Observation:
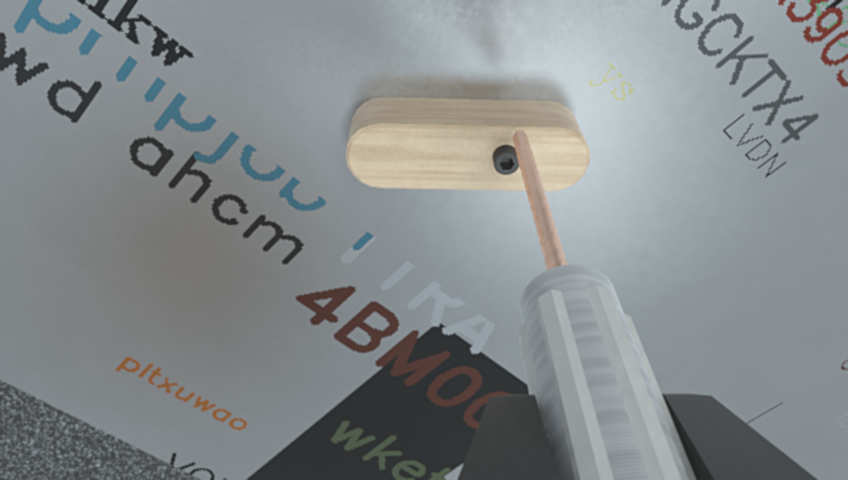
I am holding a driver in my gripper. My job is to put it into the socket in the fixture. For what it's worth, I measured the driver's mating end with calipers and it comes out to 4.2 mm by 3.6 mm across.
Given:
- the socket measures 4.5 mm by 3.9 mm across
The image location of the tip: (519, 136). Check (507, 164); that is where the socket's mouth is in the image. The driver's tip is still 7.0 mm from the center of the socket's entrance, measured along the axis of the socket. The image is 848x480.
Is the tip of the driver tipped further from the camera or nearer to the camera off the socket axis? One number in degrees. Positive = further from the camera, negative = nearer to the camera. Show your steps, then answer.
If it were straight, the driver would be seen about 27° from end-on
It's seen about 25° from end-on
Its rear end leans 27 - 25 = 2° nearer to the camera, so its tip points further from the camera
Final answer: 2
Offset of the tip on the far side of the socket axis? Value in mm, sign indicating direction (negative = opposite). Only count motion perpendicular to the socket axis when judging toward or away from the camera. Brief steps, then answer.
Tip at (519, 136), socket at (507, 164)
Gap along the axis ≈ 7.0 mm
Pushed straight in, it lands at (516, 125)
Its miss has a component of 34.7 px nearer to the camera
Scale that way ≈ 3.11 px/mm
Offset = 34.7 / 3.11 = 11.2 mm
Final answer: -11.2
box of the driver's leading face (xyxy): [512, 130, 527, 142]
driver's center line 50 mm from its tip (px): (547, 232)
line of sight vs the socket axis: 28°
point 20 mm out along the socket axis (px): (514, 198)
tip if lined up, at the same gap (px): (509, 175)
